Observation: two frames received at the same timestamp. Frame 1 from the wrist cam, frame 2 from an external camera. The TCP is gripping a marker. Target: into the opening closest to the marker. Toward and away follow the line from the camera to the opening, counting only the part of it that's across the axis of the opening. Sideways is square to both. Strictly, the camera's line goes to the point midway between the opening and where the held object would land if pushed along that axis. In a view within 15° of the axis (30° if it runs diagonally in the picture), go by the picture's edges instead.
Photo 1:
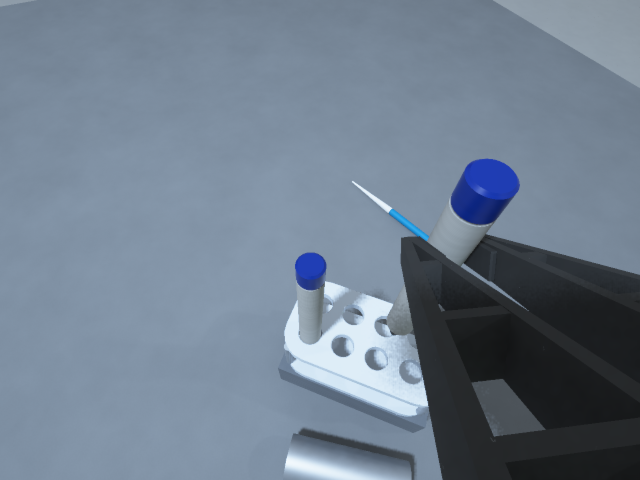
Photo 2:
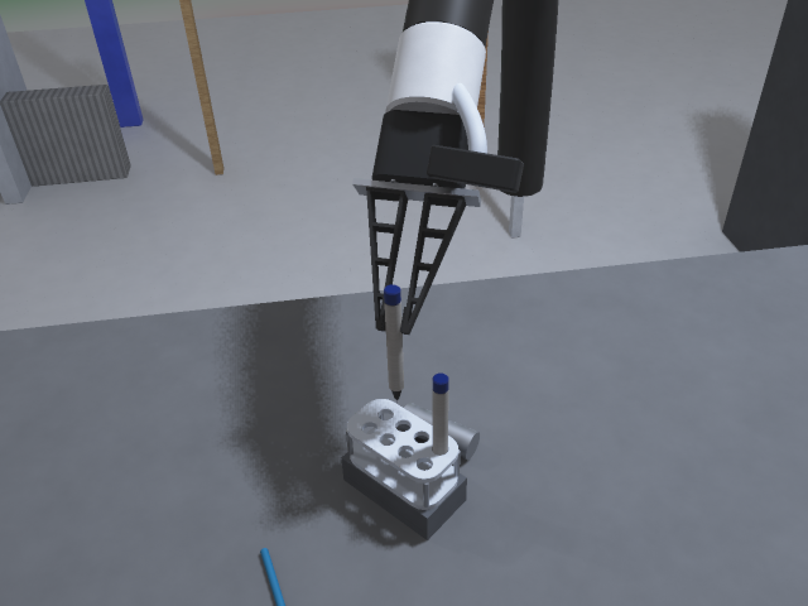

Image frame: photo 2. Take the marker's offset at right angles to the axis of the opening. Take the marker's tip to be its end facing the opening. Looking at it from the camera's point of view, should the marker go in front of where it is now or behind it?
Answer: behind
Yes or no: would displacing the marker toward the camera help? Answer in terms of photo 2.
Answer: No
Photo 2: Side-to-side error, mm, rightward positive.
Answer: -4.4 mm
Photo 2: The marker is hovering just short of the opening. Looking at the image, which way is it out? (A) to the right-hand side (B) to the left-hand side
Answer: B
